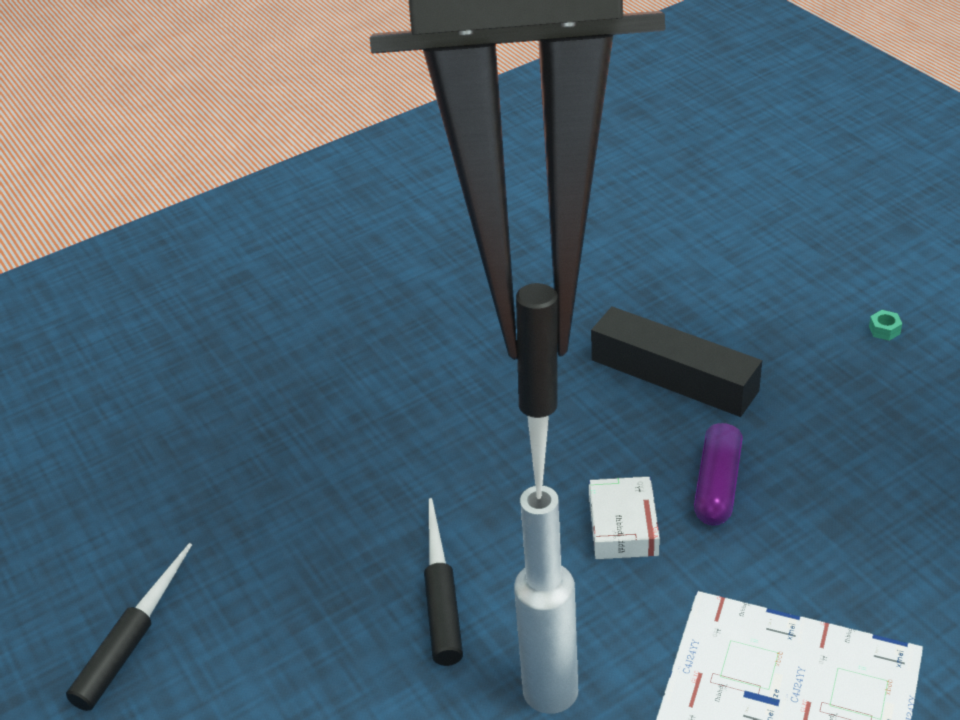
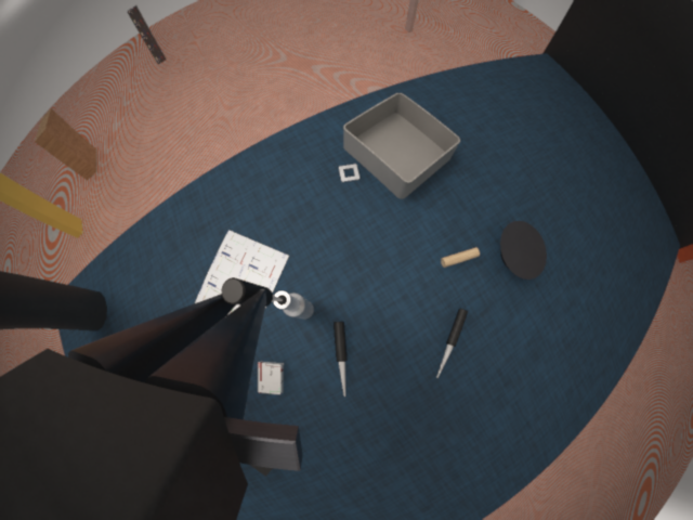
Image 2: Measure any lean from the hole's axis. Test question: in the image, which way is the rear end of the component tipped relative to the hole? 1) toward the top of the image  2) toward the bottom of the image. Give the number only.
2
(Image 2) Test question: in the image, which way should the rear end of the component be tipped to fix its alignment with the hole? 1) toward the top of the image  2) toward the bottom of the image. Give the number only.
1
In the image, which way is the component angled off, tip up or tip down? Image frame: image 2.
Tip up
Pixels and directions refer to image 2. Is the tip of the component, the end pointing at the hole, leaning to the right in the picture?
Yes
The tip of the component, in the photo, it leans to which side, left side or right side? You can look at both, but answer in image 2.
right
